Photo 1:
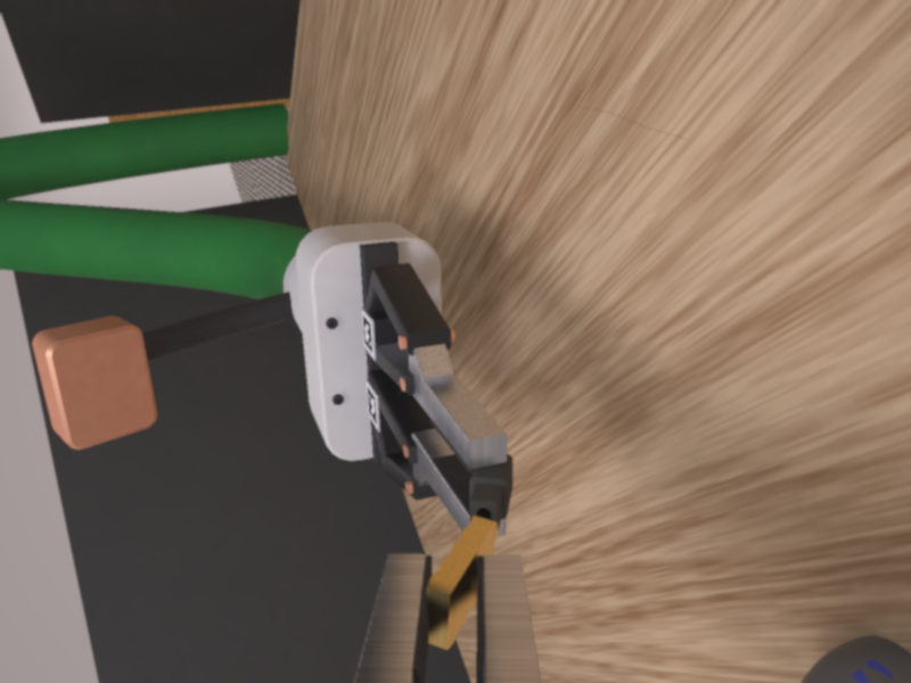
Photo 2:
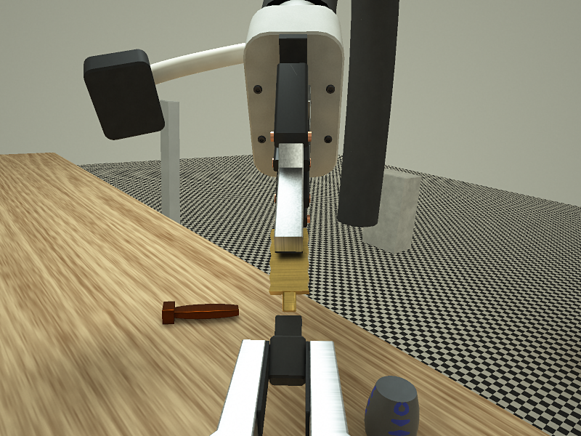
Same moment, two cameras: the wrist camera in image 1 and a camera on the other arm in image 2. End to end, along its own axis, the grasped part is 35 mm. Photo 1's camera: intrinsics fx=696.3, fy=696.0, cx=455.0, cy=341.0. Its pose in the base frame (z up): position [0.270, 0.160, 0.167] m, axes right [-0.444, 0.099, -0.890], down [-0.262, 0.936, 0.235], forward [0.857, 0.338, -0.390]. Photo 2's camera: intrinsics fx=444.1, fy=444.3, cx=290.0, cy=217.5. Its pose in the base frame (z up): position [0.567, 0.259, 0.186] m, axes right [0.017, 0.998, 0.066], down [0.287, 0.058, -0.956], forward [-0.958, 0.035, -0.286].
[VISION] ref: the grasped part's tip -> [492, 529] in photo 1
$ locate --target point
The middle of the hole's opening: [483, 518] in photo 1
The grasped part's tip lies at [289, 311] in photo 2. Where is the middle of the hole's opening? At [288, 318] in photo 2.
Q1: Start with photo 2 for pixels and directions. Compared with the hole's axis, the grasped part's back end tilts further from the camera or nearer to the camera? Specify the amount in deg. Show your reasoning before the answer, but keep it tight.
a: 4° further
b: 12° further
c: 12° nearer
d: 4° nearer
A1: Tip at [289, 311]
20 mm back along its center line: [289, 263]
If it were straight, that would be at [290, 267]
The difference has a component of 5.1 px nearer to the camera
At about 1.2 px/mm, that's 5.1 / 1.2 = 4.2 mm
Its back end leans asin(4.2 / 20) = 12° that way, so its tip points further from the camera
Answer: c

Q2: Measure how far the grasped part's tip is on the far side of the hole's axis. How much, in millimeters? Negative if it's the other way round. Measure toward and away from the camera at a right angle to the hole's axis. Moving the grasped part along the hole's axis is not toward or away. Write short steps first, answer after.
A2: Photo 2: tip at [289, 311], hole at [288, 318]
Photo 1: tip at [492, 529], hole at [483, 518]
Let g be the gap along the axis, d the offset away from photo 2's camera, and s the offset to the right in photo 2
s ≈ 0.1 mm
In photo 2 it looks 3.0 mm out along the axis: 0.92 g - 0.4 d = 3.0
In photo 1 it looks 2.9 mm across the axis (right is positive): 0.97 d + 0.24 s = 2.9
Solving: g = 4.5 mm, d = 3.0 mm
Answer: 3.0

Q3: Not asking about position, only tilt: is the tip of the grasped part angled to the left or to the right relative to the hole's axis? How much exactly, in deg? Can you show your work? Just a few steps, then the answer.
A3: Tip at [289, 311]
20 mm back along its center line: [289, 263]
If it were straight, that would be at [290, 267]
The difference has a component of 1.2 px to the left
At about 2.36 px/mm, that's 1.2 / 2.36 = 0.5 mm
Its back end leans asin(0.5 / 20) = 1° that way, so its tip points to the right
Answer: Right, 1°
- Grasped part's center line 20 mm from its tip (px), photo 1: [463, 576]
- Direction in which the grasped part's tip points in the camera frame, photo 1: [0.39, -0.32, 0.87]
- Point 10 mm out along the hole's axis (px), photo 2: [289, 295]
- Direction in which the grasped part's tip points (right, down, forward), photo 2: [0.00, 0.91, -0.41]
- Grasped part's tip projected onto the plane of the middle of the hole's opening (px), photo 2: [289, 322]
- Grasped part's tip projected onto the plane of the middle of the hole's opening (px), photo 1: [495, 519]

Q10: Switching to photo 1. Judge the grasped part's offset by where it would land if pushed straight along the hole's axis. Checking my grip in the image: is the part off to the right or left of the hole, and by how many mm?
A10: Right, 2.9 mm

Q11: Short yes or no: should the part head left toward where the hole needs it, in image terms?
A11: Yes
